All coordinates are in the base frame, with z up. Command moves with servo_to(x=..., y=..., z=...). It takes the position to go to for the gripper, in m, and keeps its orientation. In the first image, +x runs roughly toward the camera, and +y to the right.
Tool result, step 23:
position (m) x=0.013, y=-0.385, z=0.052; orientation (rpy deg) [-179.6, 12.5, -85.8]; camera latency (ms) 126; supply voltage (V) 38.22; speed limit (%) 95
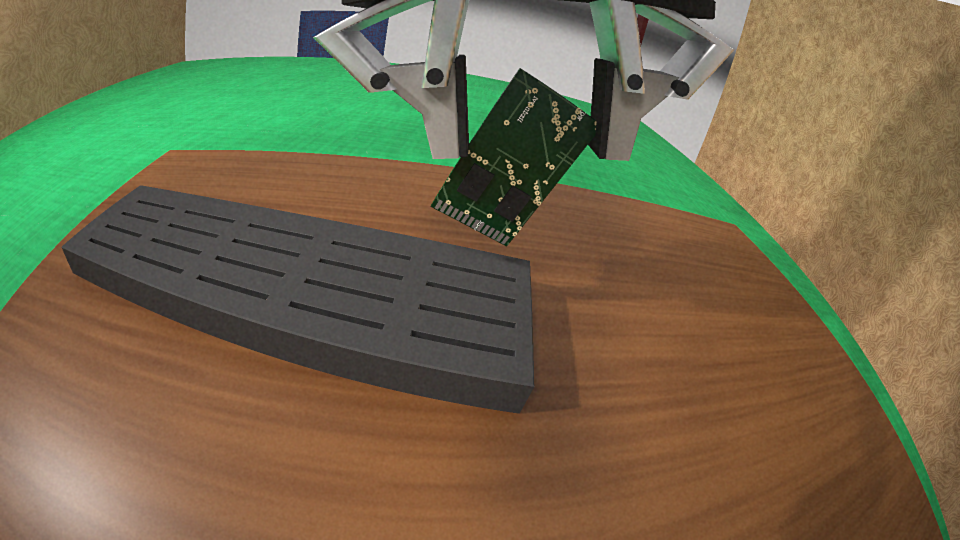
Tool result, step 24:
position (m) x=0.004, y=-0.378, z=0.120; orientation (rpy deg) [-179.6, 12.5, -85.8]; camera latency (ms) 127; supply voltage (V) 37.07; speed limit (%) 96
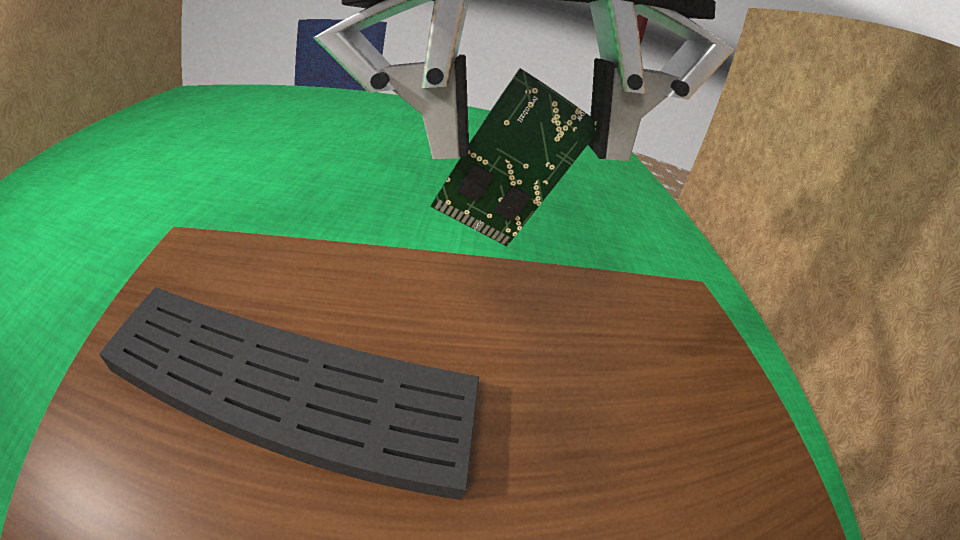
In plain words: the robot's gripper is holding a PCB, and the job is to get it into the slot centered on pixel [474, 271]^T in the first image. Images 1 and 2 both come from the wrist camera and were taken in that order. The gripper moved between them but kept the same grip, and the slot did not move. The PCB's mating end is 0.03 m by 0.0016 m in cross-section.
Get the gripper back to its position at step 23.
servo_to(x=0.013, y=-0.385, z=0.052)
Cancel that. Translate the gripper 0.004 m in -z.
servo_to(x=0.004, y=-0.378, z=0.116)
